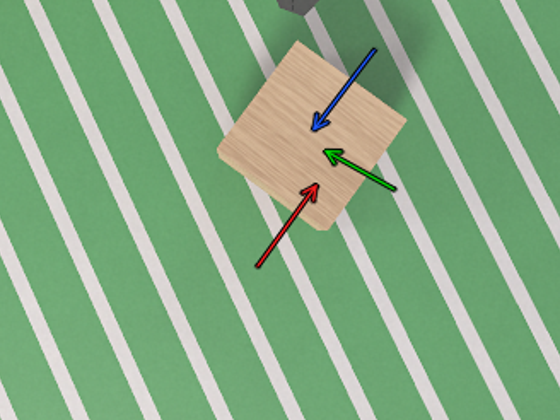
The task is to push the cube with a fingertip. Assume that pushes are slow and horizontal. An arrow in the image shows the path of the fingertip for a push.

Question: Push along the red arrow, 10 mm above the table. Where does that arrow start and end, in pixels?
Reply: From (257, 266) to (315, 186)

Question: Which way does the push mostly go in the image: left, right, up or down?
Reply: up

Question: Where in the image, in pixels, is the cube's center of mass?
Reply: (307, 140)

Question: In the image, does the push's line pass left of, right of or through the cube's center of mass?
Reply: Right of it

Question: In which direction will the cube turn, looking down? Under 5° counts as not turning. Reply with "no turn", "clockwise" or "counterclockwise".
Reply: counterclockwise
